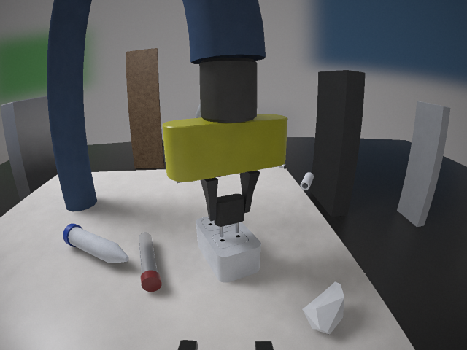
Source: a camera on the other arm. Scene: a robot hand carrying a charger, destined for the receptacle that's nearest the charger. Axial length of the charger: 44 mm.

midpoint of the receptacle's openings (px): [230, 238]
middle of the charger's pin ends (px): [229, 234]
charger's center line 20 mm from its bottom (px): [229, 218]
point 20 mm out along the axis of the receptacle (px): [230, 223]
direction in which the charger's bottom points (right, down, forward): [0.01, 0.95, 0.32]
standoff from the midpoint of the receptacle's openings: 4 mm
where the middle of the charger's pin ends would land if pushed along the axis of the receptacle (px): [229, 237]
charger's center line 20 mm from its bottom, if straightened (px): [229, 219]
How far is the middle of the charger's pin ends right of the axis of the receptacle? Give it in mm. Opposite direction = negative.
-1
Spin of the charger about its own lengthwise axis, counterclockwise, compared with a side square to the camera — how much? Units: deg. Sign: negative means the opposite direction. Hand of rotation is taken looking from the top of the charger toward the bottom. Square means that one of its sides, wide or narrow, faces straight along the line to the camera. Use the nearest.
24
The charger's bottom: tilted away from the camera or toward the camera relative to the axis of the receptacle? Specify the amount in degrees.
2° toward
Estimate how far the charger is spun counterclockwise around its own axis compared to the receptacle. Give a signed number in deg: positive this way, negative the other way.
0
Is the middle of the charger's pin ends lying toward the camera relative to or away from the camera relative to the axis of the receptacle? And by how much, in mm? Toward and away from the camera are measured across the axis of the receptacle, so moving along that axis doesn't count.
2 mm away
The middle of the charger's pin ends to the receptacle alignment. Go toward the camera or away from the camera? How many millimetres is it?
2 mm toward
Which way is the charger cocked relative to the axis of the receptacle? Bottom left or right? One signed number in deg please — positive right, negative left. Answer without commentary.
0
